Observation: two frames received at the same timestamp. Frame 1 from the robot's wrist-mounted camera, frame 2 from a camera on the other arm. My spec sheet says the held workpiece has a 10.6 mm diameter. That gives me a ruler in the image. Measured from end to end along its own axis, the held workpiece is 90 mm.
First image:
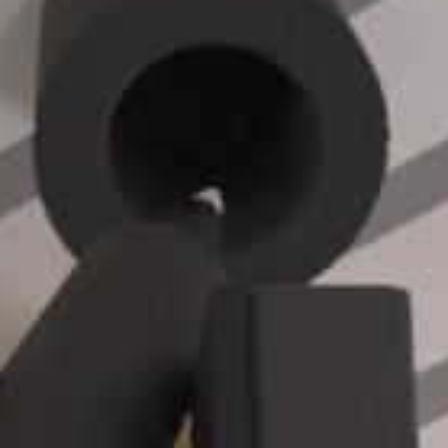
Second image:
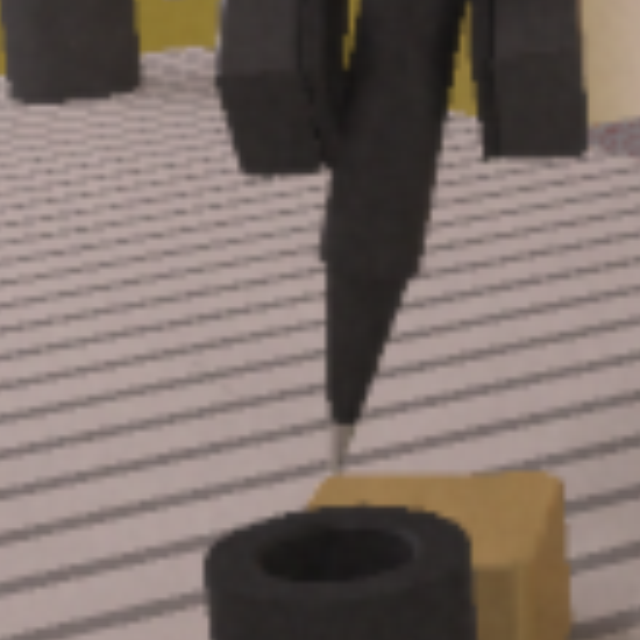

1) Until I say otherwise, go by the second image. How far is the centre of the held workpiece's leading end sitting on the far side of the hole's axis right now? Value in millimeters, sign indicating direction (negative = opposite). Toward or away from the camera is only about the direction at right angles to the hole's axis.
+1
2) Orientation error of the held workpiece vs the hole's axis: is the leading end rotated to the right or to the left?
Left
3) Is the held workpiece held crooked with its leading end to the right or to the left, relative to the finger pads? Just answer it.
Left
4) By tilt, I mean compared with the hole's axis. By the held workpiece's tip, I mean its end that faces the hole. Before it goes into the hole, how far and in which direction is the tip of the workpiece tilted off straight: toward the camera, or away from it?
2° away from the camera
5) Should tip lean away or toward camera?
toward
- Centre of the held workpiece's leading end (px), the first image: (212, 195)
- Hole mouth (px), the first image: (210, 150)
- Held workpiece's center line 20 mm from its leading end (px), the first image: (159, 287)
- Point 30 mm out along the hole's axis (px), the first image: (242, 286)
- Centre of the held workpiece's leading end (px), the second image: (334, 471)
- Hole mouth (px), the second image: (336, 550)
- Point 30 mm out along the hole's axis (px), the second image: (311, 270)
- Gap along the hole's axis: 8 mm
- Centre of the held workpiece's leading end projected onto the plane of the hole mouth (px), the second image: (340, 547)
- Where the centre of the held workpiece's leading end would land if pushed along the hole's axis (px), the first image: (205, 162)
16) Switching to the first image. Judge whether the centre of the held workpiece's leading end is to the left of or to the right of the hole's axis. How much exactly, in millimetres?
1 mm left
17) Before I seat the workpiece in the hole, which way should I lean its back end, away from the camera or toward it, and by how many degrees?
Away from the camera, by 4 degrees.
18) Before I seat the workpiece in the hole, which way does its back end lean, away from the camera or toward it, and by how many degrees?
Toward the camera, by 4 degrees.
